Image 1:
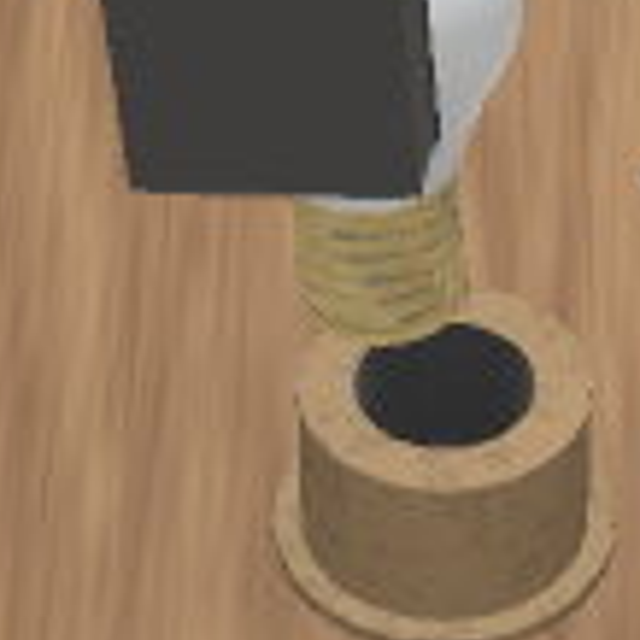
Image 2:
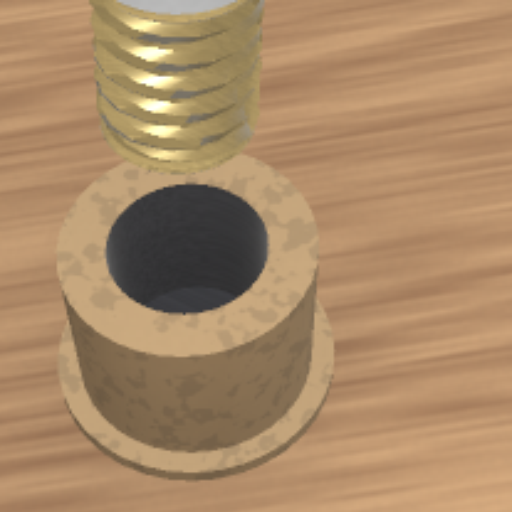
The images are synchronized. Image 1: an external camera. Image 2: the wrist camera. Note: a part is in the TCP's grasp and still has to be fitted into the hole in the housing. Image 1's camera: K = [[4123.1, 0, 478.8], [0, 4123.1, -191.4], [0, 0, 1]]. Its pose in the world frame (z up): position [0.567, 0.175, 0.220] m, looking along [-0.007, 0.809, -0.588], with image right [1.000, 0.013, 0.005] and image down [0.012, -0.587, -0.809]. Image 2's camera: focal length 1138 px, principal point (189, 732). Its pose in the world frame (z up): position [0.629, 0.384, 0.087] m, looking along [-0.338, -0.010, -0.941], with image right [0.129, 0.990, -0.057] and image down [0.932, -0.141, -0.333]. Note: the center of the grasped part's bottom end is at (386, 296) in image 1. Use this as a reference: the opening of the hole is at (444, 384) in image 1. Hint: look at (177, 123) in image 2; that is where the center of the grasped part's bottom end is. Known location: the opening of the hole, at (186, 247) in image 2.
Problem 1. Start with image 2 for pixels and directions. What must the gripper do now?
Swing the part's rear end 4° left and 5° toward the camera, pivoting on its bottom. Move the part 4.1 mm toward the camera. Then push it straight in.
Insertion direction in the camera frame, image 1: [-0.01, 0.81, 0.59]
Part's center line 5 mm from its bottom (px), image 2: (177, 58)
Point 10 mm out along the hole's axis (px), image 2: (178, 144)
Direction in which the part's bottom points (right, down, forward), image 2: [0.00, 0.42, 0.91]
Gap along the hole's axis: 8.1 mm
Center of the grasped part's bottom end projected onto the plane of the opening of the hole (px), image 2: (184, 206)
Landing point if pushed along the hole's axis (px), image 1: (387, 380)
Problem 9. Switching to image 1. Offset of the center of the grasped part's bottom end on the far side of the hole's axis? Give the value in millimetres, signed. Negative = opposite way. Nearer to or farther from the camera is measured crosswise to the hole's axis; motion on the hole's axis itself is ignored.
+0.5
